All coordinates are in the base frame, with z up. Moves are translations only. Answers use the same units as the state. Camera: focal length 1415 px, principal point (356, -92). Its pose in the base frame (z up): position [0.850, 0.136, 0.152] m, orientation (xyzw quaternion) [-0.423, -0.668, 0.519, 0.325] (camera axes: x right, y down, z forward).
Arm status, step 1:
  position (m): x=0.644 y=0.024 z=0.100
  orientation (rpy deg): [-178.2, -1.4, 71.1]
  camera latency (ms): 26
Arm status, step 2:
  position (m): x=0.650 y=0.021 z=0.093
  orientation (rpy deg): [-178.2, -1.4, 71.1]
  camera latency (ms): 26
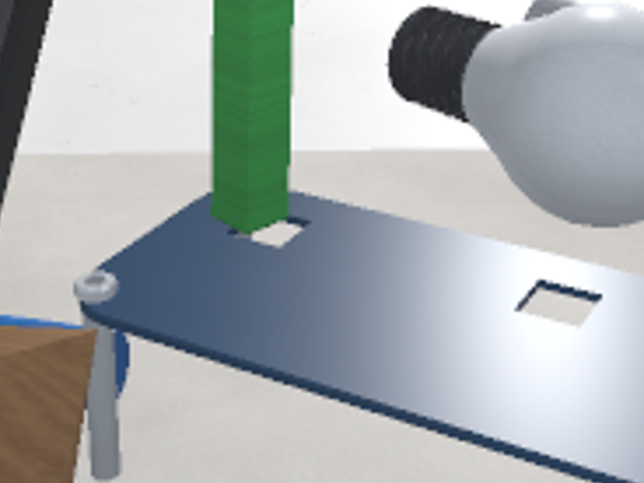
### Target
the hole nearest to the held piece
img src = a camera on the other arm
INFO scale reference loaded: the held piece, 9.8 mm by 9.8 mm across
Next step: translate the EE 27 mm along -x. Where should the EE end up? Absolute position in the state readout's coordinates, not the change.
x=0.623 y=0.021 z=0.093
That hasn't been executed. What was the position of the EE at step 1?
x=0.644 y=0.024 z=0.100
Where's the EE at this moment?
x=0.650 y=0.021 z=0.093
